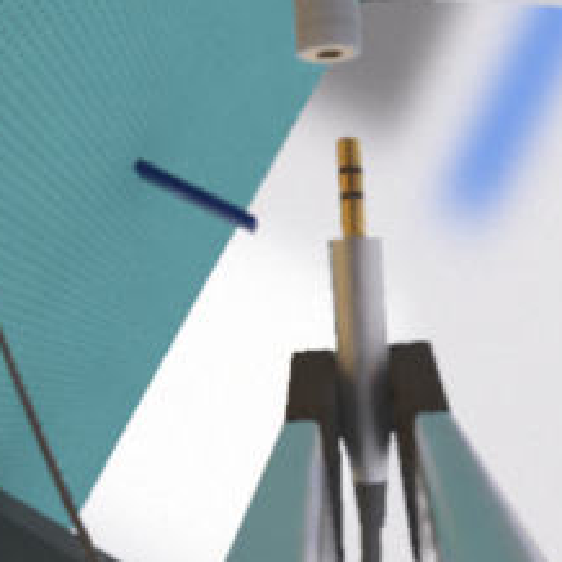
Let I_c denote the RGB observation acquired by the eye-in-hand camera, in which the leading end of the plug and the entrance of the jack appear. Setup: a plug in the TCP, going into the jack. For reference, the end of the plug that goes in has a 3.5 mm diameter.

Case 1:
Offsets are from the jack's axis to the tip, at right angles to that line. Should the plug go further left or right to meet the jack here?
left
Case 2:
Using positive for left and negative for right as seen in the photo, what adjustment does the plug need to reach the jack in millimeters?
+1.9 mm
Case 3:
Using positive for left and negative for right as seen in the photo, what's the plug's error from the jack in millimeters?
-1.9 mm
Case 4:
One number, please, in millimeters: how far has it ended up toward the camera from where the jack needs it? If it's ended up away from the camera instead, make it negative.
-5.9 mm
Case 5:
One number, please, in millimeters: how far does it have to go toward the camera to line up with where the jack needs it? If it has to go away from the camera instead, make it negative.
+5.9 mm
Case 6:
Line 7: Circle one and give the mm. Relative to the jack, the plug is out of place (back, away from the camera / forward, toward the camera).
Back, away from the camera, 5.9 mm
